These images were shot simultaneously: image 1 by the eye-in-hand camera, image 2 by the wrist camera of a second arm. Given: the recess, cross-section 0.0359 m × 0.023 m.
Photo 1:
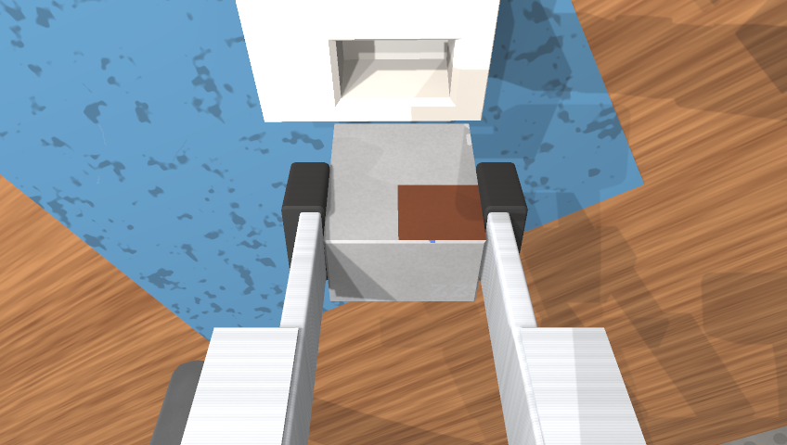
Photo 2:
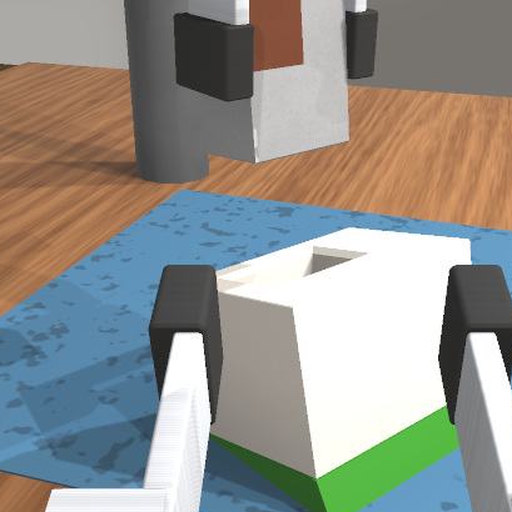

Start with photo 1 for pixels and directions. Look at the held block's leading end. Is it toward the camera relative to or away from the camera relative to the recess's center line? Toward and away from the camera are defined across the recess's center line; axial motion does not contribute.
Toward
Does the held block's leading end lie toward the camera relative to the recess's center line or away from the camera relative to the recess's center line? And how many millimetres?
1.9 mm toward
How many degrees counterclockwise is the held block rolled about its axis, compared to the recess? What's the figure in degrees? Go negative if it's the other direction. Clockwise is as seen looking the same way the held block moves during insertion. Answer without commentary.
-1
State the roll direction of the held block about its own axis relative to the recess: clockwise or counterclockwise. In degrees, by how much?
1 degree clockwise
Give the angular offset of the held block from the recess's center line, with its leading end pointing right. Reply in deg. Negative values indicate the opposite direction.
0
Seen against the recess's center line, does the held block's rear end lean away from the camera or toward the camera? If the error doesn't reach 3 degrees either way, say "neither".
Toward
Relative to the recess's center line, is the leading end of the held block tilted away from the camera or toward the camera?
Away
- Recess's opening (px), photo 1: (395, 74)
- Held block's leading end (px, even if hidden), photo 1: (400, 155)
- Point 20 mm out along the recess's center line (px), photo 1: (395, 119)
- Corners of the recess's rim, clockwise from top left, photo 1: (335, 44), (455, 44), (450, 101), (340, 102)
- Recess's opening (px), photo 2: (294, 265)
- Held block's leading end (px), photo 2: (278, 148)
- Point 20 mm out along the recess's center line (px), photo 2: (285, 200)
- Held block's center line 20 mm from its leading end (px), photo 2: (274, 76)
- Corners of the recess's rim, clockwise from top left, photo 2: (225, 276), (311, 247), (361, 254), (273, 285)
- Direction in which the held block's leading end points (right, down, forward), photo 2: [0.05, 0.91, 0.42]
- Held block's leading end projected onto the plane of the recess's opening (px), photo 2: (294, 266)
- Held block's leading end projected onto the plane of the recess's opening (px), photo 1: (399, 69)
